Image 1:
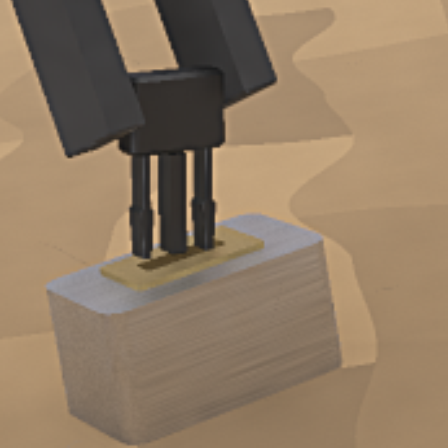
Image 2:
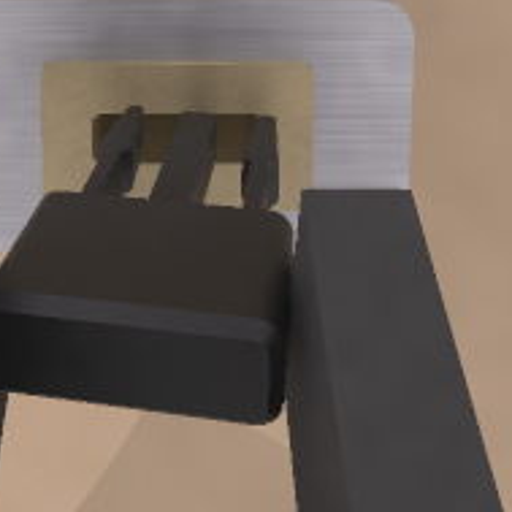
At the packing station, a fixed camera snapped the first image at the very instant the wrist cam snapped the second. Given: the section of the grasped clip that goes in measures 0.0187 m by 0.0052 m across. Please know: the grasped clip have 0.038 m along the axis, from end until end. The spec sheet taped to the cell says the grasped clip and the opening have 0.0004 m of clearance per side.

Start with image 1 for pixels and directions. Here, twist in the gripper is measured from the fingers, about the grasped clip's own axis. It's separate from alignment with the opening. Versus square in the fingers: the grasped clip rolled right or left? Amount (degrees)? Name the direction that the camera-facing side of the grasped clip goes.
0°

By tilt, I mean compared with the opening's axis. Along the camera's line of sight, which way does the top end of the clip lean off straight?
Away from the camera

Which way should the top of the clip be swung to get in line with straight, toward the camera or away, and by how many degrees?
Toward the camera, 5°

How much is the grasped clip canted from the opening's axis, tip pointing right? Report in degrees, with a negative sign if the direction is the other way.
-9

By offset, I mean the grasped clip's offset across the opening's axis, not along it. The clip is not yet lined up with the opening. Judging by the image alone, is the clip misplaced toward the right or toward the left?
Toward the left

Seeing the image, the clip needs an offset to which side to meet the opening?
The right

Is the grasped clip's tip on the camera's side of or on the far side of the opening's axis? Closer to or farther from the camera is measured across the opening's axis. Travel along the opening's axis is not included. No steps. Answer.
Camera's side

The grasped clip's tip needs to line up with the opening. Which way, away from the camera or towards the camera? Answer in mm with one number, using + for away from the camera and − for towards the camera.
2.6

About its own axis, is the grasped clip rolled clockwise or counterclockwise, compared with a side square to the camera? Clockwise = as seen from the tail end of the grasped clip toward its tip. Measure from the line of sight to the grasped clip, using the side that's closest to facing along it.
Counterclockwise
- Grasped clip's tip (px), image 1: (173, 252)
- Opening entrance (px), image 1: (181, 254)
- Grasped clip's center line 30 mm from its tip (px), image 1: (171, 109)
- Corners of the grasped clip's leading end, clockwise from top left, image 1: (131, 254), (201, 244), (214, 249), (144, 259)
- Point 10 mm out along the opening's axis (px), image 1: (173, 209)
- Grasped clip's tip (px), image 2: (200, 132)
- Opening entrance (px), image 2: (177, 139)
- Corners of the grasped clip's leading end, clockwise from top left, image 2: (127, 105), (276, 116), (275, 160), (127, 148)
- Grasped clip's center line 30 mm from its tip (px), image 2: (145, 296)
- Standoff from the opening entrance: 1.6 mm
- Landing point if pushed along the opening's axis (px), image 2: (200, 126)
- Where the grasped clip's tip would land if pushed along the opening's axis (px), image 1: (174, 259)

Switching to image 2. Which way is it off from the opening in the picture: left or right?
Right

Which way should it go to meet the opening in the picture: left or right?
Left
